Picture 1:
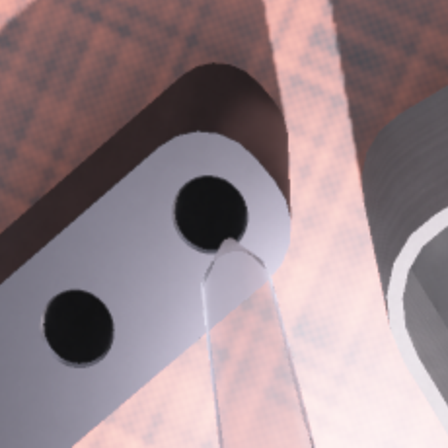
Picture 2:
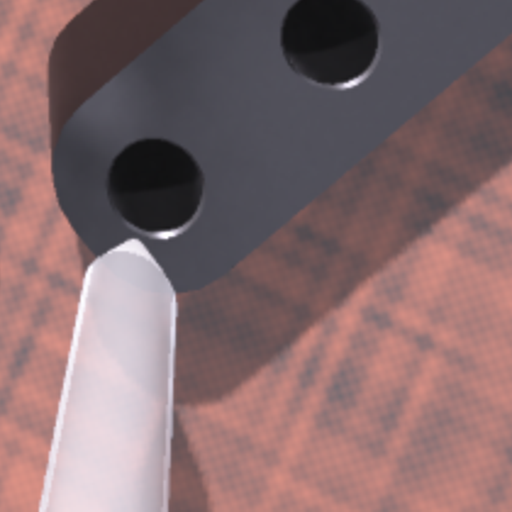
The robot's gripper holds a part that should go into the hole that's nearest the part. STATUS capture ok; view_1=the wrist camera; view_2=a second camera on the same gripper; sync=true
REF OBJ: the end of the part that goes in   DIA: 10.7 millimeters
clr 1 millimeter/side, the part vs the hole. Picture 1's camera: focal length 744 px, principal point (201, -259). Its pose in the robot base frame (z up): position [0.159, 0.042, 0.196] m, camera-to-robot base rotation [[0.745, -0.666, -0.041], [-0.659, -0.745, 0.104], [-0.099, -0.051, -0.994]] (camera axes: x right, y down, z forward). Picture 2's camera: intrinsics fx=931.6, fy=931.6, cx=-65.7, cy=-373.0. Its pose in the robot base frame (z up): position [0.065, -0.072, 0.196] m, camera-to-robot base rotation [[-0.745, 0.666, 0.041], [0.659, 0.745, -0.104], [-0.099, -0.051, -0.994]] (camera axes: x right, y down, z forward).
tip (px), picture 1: (229, 247)
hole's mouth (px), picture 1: (209, 214)
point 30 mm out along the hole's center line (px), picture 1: (190, 342)
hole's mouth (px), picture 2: (155, 187)
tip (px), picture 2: (134, 250)
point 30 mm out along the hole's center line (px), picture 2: (194, 342)
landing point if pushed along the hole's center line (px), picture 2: (125, 198)
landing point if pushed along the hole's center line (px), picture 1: (233, 205)

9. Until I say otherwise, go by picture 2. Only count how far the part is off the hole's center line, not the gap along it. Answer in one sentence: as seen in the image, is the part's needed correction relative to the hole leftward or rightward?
Its needed correction is rightward.

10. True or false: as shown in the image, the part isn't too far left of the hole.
False

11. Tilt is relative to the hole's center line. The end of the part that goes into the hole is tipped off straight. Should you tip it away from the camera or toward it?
toward

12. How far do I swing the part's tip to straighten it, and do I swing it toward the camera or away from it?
2.5°, toward the camera

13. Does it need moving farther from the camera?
No.

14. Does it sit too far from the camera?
Yes.

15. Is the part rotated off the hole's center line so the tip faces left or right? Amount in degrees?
right, 10.0 deg

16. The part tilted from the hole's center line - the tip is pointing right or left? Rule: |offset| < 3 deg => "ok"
right
